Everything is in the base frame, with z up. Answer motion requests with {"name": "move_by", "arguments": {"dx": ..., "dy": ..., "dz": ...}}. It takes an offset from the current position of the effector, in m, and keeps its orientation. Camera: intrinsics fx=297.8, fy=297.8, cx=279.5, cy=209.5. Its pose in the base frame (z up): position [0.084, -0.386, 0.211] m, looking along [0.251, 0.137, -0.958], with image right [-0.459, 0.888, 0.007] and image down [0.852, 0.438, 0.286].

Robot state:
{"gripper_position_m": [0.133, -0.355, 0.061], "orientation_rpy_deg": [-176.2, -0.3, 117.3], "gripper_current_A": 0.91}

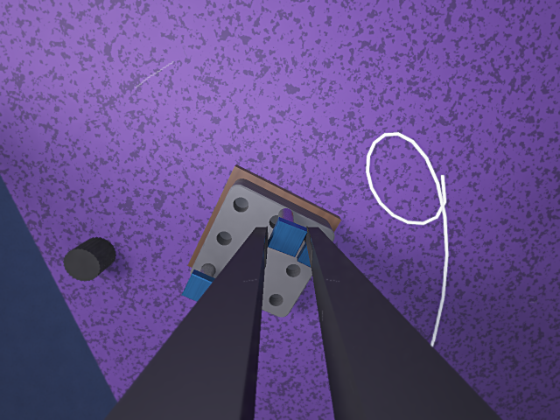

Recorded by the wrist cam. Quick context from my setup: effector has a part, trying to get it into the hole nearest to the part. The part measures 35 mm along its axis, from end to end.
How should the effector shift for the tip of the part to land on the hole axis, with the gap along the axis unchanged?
{"name": "move_by", "arguments": {"dx": 0.008, "dy": -0.002, "dz": 0.000}}
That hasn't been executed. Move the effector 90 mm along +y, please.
{"name": "move_by", "arguments": {"dx": 0.000, "dy": 0.090, "dz": 0.000}}
